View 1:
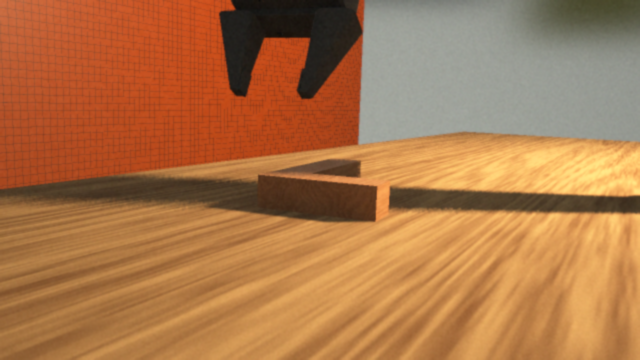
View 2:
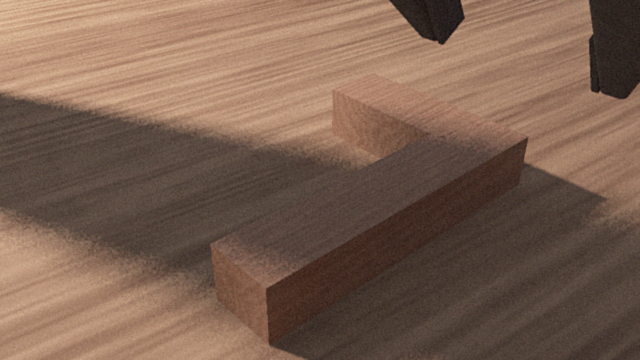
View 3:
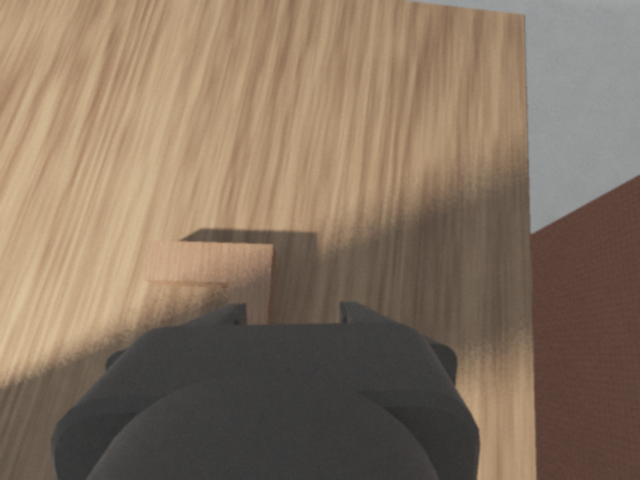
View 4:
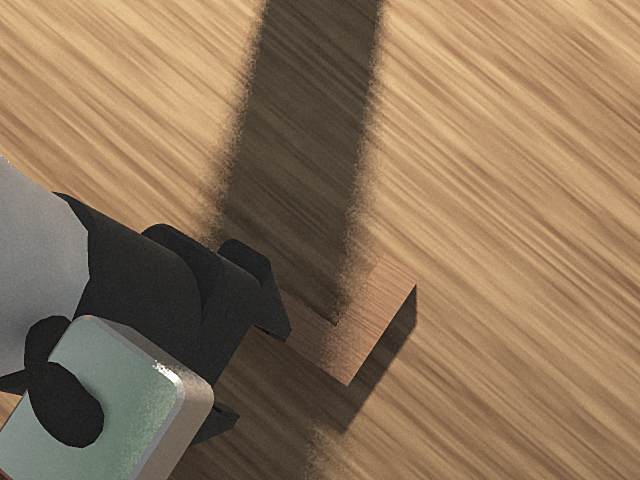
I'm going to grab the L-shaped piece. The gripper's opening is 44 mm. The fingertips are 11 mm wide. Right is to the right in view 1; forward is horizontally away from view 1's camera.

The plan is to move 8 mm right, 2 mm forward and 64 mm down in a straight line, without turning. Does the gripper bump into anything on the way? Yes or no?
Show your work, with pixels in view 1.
Path of the gripper's tip: (270, 94) to (279, 183)
Height above the table: 72 mm to 8 mm
After 49 mm, a finger hits the L-shaped piece at (308, 166).
Answer: Yes
